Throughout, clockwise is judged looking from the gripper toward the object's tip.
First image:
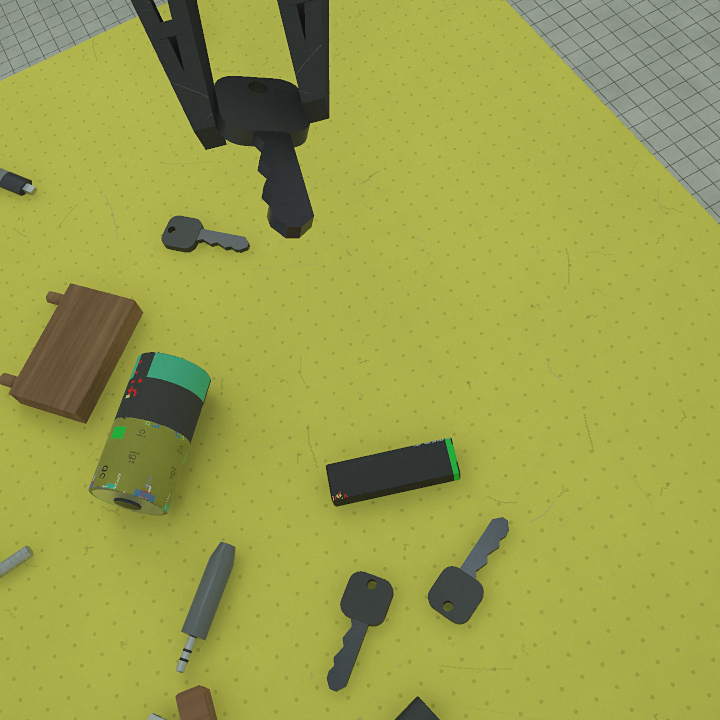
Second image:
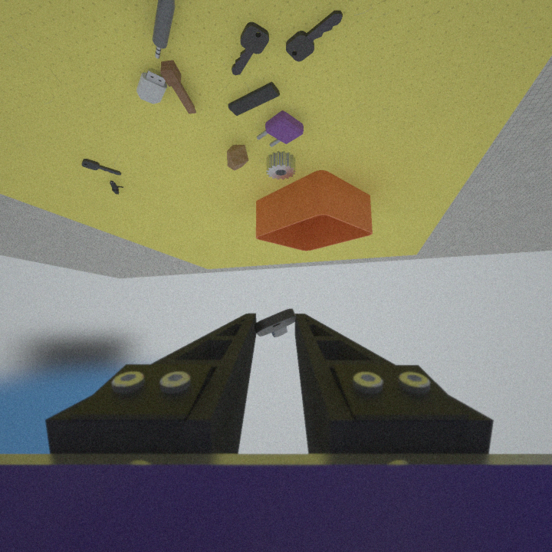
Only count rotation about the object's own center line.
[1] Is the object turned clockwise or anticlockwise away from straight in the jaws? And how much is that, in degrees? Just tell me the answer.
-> 23° anticlockwise
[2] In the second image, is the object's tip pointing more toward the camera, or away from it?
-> Away
